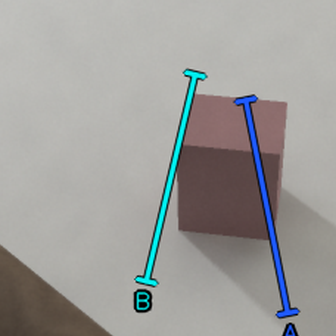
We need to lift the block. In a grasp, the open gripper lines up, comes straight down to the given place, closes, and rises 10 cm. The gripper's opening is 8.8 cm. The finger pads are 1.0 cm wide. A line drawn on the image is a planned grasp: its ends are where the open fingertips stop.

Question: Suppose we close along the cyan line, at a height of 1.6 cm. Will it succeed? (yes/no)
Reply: yes
